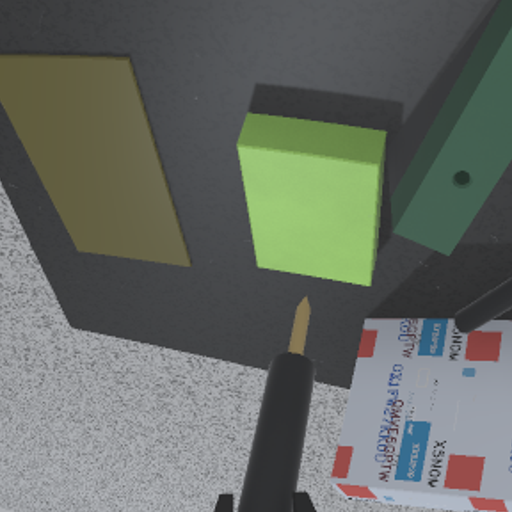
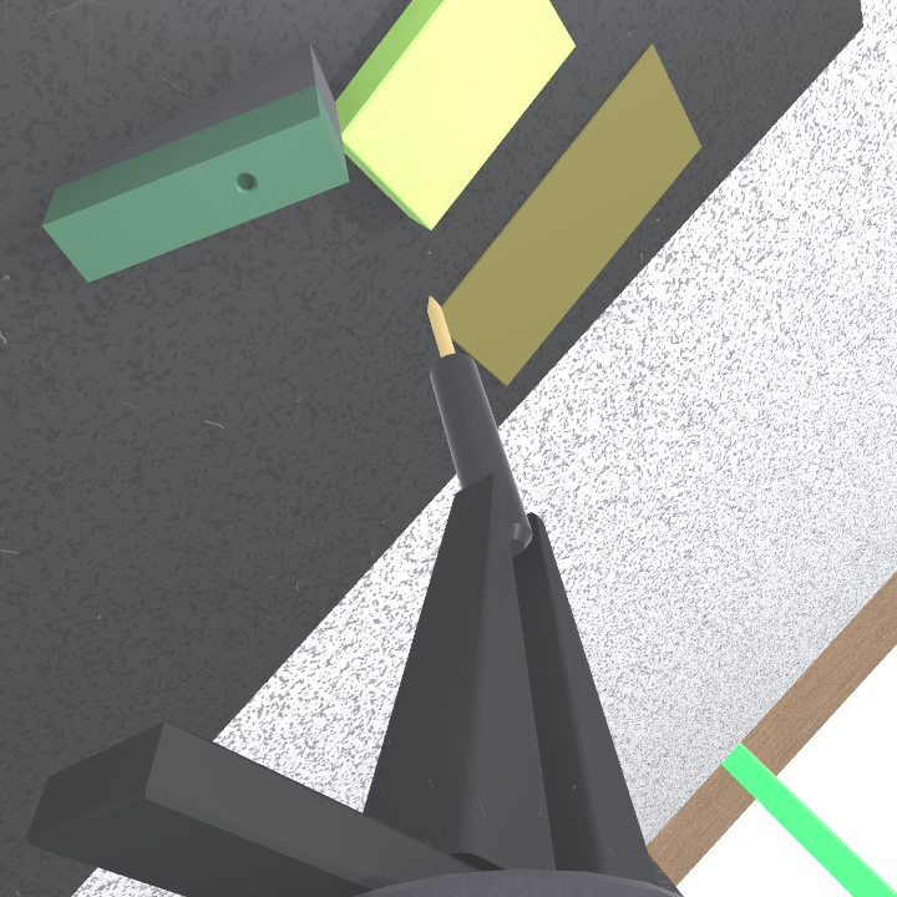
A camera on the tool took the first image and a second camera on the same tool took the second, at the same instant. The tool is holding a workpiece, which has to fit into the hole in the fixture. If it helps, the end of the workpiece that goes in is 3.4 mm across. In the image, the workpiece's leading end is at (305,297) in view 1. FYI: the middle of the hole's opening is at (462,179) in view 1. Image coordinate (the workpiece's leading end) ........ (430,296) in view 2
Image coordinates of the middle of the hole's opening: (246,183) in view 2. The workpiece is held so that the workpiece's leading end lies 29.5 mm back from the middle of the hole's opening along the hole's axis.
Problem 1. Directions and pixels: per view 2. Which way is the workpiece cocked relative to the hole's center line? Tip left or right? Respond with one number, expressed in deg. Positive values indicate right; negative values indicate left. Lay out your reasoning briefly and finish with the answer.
Tip at (430,296)
50 mm back along its center line: (476,447)
If it were straight, that would be at (469,440)
The difference has a component of 6.9 px right
At about 4.93 px/mm, that's 6.9 / 4.93 = 1.4 mm
Its rear end leans asin(1.4 / 50) = 2° that way, so its tip points left
Final answer: -2
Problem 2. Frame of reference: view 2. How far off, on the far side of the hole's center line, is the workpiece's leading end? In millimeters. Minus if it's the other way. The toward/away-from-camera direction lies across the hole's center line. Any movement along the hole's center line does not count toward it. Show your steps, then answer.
View 2: tip at (430,296), hole at (246,183)
View 1: tip at (305,297), hole at (462,179)
Let g be the gap along the axis, d the offset away from view 2's camera, and s the offset to the right in view 2
s ≈ 40.7 mm
In view 2 it looks 22.2 mm out along the axis: 0.45 g + 0.87 d - 0.19 s = 22.2
In view 1 it looks 20.3 mm out along the axis: 0.49 g - 0.73 d + 0.48 s = 20.3
Solving: g = 29.8 mm, d = 19.0 mm
Final answer: 19.0
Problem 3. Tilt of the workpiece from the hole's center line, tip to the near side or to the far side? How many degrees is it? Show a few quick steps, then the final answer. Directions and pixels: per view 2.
Tip at (430,296)
50 mm back along its center line: (476,447)
If it were straight, that would be at (469,440)
The difference has a component of 8.0 px to the far side
At about 3.45 px/mm, that's 8.0 / 3.45 = 2.3 mm
Its rear end leans asin(2.3 / 50) = 3° that way, so its tip points to the near side
Final answer: Near side, 3 degrees
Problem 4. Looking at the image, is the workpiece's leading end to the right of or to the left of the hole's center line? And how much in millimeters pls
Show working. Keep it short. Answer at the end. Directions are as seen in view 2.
Tip at (430,296), hole at (246,183)
Gap along the axis ≈ 29.5 mm
Pushed straight in, it lands at (413,233)
Its miss has a component of 158.2 px right
Scale that way ≈ 3.89 px/mm
Offset = 158.2 / 3.89 = 40.7 mm
Final answer: Right, 40.7 mm
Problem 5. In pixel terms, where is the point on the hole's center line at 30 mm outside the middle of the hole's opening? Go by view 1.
(476,241)
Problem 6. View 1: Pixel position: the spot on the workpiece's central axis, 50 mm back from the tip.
(278,445)
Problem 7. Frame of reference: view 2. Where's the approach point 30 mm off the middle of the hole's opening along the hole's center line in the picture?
(245,248)
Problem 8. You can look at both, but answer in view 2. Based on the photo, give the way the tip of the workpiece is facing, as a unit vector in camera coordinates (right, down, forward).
[-0.21, -0.73, 0.65]
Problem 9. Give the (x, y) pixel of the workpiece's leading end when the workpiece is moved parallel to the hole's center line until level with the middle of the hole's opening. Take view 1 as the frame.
(311,233)
